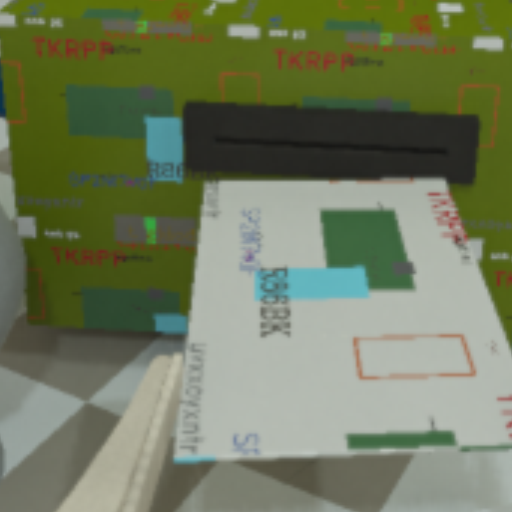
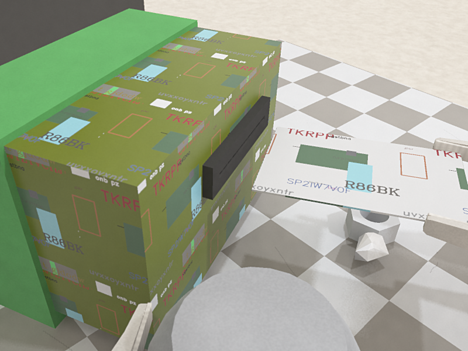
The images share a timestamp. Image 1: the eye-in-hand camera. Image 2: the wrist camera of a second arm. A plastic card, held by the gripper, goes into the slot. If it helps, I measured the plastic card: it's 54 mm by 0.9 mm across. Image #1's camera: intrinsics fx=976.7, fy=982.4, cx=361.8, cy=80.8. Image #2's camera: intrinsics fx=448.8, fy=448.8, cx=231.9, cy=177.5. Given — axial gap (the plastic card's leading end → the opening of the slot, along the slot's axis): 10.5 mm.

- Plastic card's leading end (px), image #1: (326, 181)
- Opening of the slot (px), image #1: (330, 147)
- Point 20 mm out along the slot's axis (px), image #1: (324, 188)
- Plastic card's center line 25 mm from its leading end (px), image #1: (334, 238)
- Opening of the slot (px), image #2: (244, 143)
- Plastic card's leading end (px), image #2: (265, 155)
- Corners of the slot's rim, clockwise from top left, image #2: (263, 117), (263, 119), (221, 174), (221, 172)
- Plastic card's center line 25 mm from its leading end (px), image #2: (320, 164)
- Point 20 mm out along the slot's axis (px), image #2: (286, 153)
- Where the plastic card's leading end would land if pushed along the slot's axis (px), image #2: (244, 150)
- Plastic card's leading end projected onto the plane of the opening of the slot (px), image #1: (329, 160)

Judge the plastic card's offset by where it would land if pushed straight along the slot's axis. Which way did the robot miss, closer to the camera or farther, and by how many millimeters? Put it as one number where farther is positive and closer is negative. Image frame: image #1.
+3.5 mm

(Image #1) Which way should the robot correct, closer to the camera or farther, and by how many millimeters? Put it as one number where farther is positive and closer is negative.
-3.5 mm

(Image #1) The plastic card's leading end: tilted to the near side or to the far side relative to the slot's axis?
Far side

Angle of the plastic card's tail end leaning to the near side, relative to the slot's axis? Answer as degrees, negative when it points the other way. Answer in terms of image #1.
2

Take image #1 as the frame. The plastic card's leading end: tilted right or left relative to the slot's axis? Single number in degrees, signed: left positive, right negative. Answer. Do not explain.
7

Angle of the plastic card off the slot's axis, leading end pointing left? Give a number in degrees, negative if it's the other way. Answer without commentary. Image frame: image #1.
7

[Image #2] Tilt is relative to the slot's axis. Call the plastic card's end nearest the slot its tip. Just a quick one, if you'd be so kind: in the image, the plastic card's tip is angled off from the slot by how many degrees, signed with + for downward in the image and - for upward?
+5°

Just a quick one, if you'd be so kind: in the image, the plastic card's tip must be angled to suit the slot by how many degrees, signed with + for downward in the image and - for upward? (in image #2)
-5°
